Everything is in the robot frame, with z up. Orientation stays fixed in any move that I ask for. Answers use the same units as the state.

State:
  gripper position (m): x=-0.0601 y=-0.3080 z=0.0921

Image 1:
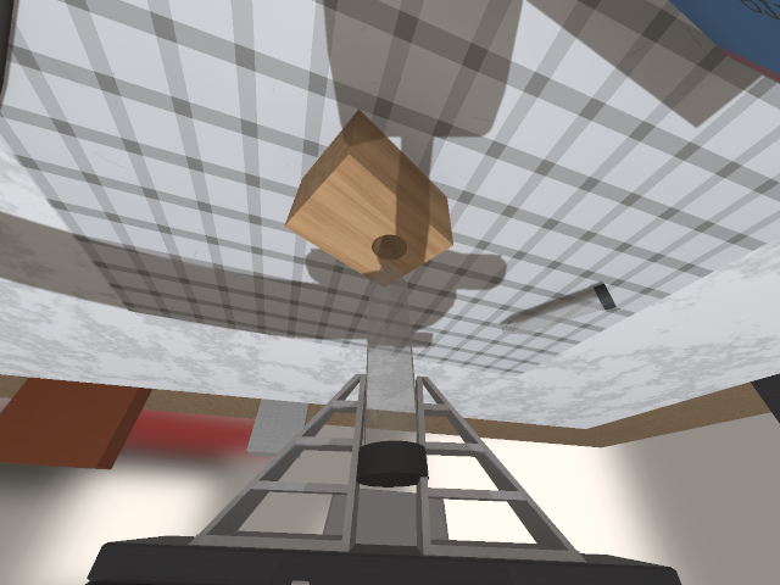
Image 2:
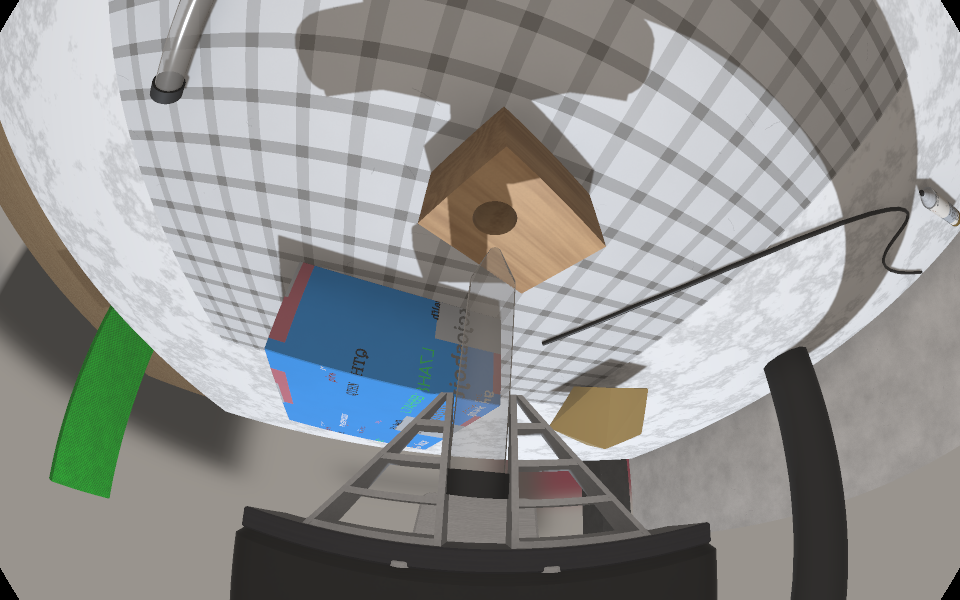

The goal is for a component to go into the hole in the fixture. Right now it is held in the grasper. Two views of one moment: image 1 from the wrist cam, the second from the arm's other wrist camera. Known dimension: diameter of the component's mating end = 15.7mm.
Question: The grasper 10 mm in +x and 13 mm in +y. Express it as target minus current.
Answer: x=0.0100 y=0.0130 z=0.0000
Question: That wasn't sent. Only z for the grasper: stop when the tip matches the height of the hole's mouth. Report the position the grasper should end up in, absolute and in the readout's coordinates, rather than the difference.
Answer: x=-0.0601 y=-0.3080 z=0.0781
